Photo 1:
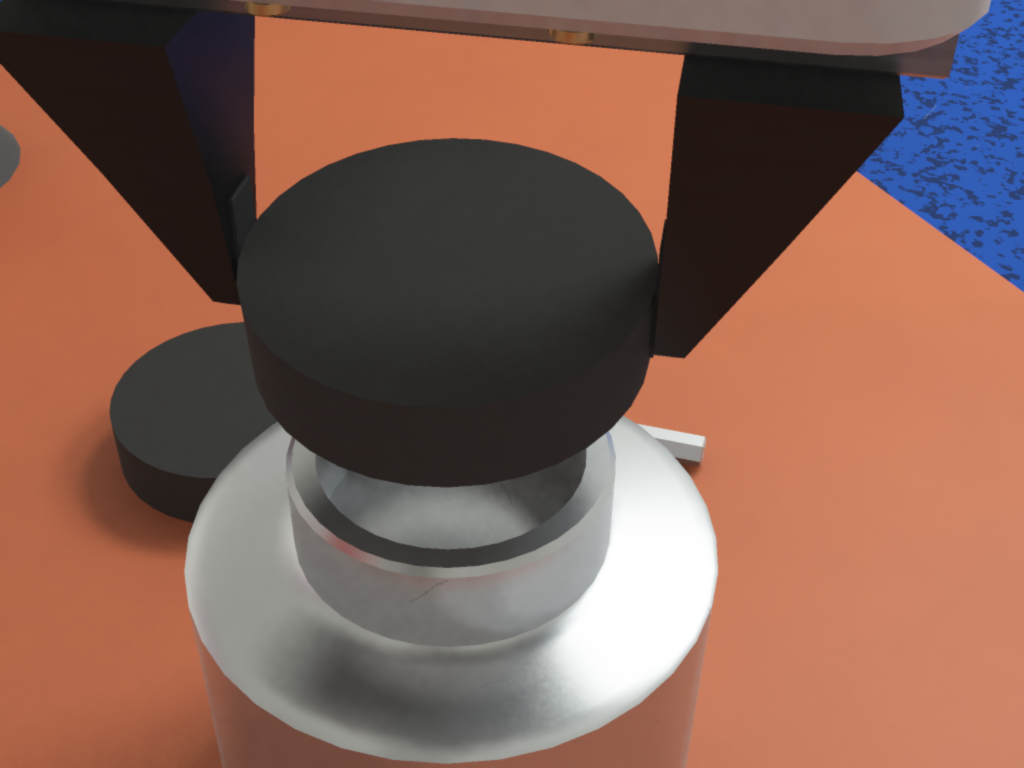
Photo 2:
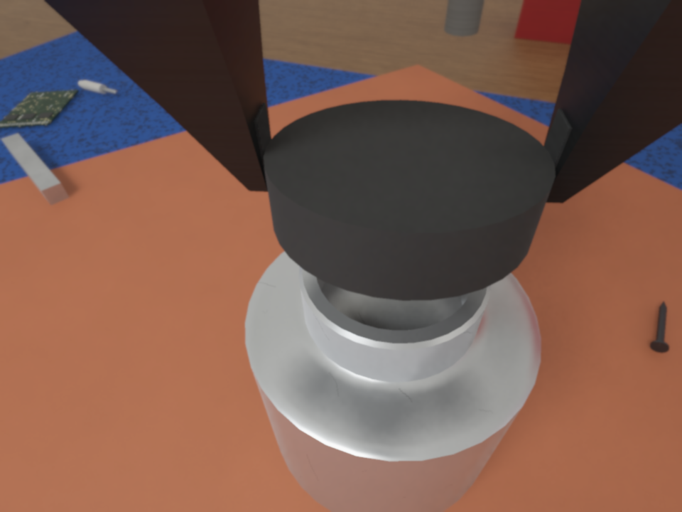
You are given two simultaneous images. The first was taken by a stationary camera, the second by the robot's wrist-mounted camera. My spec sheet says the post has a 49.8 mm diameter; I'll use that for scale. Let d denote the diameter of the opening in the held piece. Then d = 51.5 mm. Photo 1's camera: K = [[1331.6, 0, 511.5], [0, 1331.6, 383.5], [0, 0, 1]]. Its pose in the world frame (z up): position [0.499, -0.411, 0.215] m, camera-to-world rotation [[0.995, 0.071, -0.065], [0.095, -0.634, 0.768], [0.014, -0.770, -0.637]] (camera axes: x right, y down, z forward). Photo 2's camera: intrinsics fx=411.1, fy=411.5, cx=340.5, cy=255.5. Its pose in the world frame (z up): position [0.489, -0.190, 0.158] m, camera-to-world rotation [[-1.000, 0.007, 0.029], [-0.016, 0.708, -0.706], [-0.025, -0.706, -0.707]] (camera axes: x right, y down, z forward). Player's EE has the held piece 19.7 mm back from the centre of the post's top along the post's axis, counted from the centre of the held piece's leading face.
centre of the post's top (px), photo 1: [451, 450]
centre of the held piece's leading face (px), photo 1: [452, 338]
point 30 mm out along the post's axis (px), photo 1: [448, 287]
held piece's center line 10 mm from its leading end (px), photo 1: [449, 285]
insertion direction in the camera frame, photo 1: [-0.01, 0.77, 0.64]
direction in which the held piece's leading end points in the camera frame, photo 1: [0.00, 0.71, 0.70]
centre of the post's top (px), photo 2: [393, 265]
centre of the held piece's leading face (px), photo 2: [398, 210]
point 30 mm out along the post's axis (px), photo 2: [402, 166]
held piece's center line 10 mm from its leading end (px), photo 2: [402, 170]
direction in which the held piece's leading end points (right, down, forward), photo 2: [0.02, 0.77, 0.64]
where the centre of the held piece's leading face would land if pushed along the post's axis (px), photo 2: [393, 270]
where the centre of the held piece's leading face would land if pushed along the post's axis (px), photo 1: [454, 441]
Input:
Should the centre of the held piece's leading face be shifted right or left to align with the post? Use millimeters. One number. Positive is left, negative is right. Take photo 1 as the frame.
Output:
0
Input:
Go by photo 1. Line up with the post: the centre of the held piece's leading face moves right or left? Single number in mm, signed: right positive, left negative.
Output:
0
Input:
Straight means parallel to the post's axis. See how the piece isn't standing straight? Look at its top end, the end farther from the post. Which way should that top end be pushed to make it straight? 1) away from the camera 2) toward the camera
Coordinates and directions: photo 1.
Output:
1
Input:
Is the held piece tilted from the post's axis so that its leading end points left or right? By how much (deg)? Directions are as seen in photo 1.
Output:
right, 1 degree
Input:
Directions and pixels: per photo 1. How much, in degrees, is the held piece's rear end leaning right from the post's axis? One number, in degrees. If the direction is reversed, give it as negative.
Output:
-1
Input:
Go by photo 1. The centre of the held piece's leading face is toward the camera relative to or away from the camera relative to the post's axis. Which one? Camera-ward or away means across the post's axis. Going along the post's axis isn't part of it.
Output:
away
